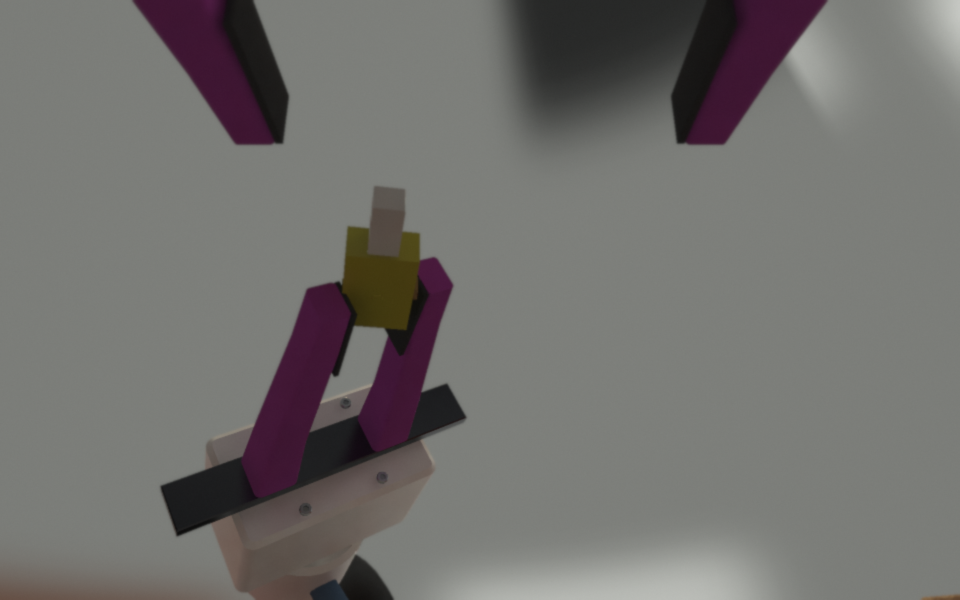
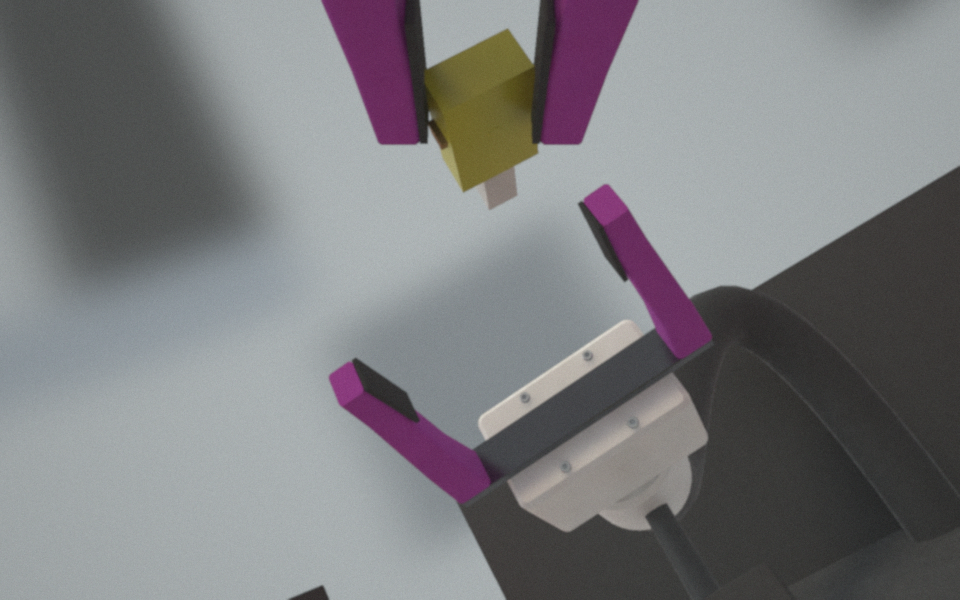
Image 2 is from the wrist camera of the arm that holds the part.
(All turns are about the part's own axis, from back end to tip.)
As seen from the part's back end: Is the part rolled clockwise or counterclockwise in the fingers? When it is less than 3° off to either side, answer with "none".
Counterclockwise
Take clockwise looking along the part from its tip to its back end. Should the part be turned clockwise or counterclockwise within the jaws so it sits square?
Counterclockwise
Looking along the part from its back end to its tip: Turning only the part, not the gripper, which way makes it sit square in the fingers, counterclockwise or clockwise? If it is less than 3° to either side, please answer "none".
Clockwise
